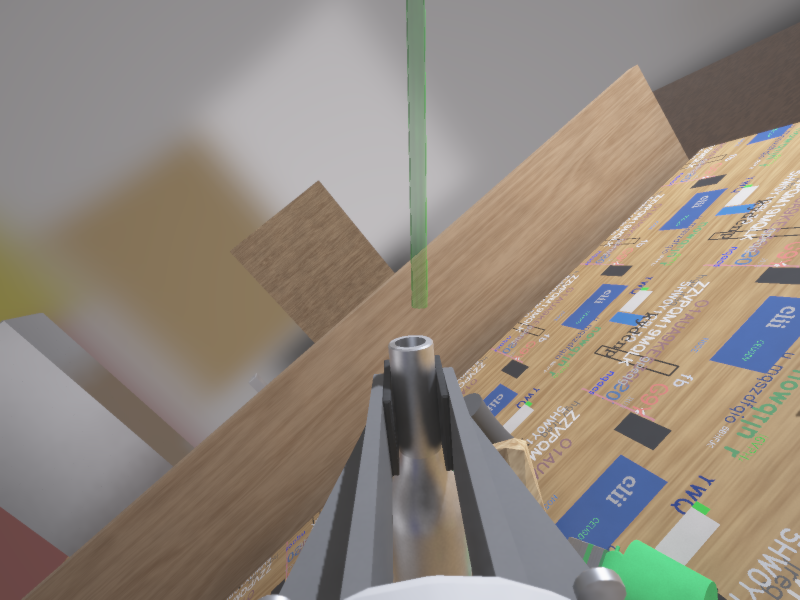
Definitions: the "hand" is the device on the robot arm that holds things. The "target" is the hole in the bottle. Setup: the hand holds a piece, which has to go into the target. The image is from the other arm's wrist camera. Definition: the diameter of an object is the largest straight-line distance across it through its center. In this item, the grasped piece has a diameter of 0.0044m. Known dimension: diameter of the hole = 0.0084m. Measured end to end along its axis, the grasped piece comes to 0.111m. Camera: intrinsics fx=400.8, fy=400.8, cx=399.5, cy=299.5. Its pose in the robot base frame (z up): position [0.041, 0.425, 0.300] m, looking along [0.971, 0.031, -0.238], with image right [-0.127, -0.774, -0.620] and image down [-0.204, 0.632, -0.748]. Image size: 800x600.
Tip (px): [419, 306]
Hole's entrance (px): [410, 341]
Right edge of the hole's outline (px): [425, 340]
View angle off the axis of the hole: 71°
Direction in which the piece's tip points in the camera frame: [0.03, 0.97, 0.25]
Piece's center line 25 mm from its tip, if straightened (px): [411, 212]
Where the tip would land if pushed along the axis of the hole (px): [422, 335]

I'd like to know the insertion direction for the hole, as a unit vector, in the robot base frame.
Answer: [0.00, 0.55, -0.84]

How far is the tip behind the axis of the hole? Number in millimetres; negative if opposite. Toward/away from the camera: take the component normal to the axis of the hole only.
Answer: 4.4

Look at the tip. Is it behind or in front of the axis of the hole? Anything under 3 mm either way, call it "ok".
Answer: Behind

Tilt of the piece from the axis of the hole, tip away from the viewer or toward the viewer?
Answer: Away

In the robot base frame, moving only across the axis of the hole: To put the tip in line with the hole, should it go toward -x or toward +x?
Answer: -x

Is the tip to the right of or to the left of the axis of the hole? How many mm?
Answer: 3.4 mm right

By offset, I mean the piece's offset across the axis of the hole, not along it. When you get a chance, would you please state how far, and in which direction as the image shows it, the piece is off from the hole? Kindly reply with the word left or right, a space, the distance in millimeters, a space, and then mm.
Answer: right 3.4 mm

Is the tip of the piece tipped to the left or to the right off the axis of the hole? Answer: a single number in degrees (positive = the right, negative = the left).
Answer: -4
